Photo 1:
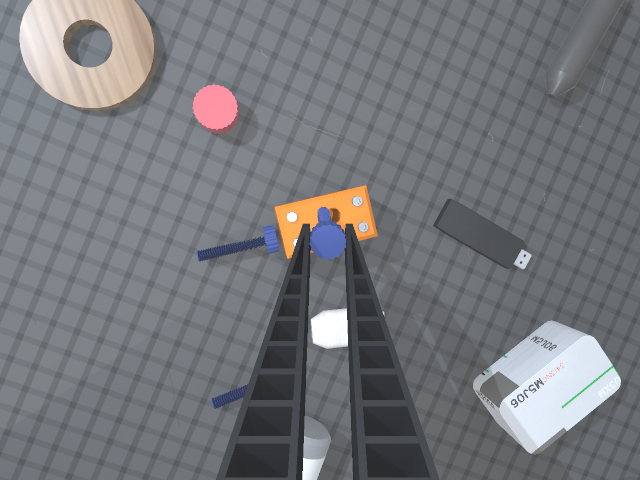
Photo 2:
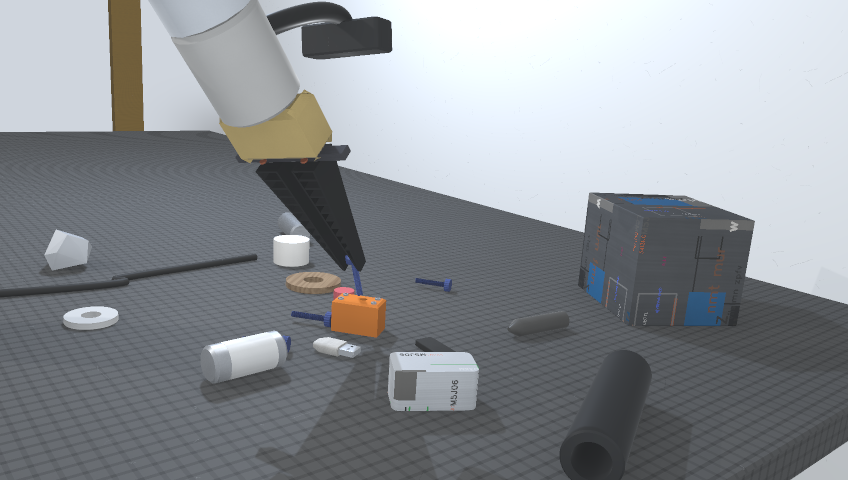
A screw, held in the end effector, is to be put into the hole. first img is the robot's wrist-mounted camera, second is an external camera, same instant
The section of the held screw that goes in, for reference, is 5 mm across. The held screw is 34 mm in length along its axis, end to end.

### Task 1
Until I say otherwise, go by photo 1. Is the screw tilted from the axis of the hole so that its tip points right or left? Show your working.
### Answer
Tip at [323, 212]
30 mm back along its center line: [327, 238]
If it were straight, that would be at [335, 214]
The difference has a component of 7.1 px left
At about 3.02 px/mm, that's 7.1 / 3.02 = 2.4 mm
Its rear end leans asin(2.4 / 30) = 5° that way, so its tip points right
=> right
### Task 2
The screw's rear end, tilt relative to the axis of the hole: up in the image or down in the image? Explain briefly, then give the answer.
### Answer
Tip at [323, 212]
30 mm back along its center line: [327, 238]
If it were straight, that would be at [335, 214]
The difference has a component of 24.0 px down in the image
At about 3.05 px/mm, that's 24.0 / 3.05 = 7.9 mm
Its rear end leans asin(7.9 / 30) = 15° that way, so its tip points up in the image
=> down
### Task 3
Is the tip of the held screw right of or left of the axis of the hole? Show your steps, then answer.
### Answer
Tip at [323, 212], hole at [333, 215]
Gap along the axis ≈ 2.6 mm
Pushed straight in, it lands at [322, 212]
Its miss has a component of 10.9 px left
Scale that way ≈ 2.5 px/mm
Offset = 10.9 / 2.5 = 4.4 mm
=> left
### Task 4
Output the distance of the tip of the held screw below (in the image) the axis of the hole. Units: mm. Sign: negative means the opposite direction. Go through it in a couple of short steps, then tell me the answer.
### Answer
Tip at [323, 212], hole at [333, 215]
Gap along the axis ≈ 2.6 mm
Pushed straight in, it lands at [322, 212]
Its miss has a component of 3.2 px up in the image
Scale that way ≈ 2.53 px/mm
Offset = 3.2 / 2.53 = 1.3 mm
=> -1.3
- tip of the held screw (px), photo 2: [359, 294]
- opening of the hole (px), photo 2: [363, 299]
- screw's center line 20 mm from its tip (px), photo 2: [355, 272]
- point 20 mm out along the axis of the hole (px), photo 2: [364, 274]
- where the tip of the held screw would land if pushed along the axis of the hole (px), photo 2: [359, 297]
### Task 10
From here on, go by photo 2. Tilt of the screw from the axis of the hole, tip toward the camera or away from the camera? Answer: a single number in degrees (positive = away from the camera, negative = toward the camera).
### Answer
11
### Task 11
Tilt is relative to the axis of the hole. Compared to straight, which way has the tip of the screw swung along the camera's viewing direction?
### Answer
Away from the camera
